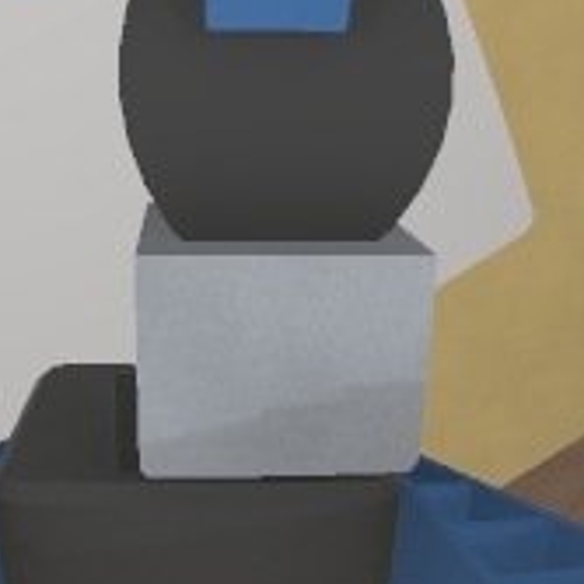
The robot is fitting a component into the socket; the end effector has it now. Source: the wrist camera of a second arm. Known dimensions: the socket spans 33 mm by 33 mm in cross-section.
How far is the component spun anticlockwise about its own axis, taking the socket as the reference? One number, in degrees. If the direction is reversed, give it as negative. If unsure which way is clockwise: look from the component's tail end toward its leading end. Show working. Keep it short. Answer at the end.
Across its leading end, its midline runs from [151, 422] to [381, 419]
Matched to the socket, that would run from [151, 421] to [381, 419]
So it's rolled about 1° anticlockwise
Answer: 1

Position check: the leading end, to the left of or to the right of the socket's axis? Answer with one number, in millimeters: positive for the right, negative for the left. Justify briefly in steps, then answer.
Leading end at [268, 421], socket at [223, 417]
Gap along the axis ≈ 2.0 mm
Pushed straight in, it lands at [267, 434]
Its miss has a component of 44.6 px to the right
Scale that way ≈ 7.42 px/mm
Offset = 44.6 / 7.42 = 6.0 mm
Answer: 6.0

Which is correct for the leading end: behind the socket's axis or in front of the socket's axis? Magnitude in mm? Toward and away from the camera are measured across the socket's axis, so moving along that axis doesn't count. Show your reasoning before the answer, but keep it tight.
Leading end at [268, 421], socket at [223, 417]
Gap along the axis ≈ 2.0 mm
Pushed straight in, it lands at [267, 434]
Its miss has a component of 16.6 px toward the viewer
Scale that way ≈ 3.1 px/mm
Offset = 16.6 / 3.1 = 5.4 mm
Answer: 5.4 mm in front
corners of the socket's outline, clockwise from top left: [114, 373], [324, 373], [362, 471], [90, 472]
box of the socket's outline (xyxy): [90, 373, 362, 472]
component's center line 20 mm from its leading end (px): [272, 273]
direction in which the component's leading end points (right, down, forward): [0.00, 0.96, 0.28]
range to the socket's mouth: 11.7 cm
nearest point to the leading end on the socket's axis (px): [223, 404]
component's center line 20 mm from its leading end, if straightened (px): [272, 273]
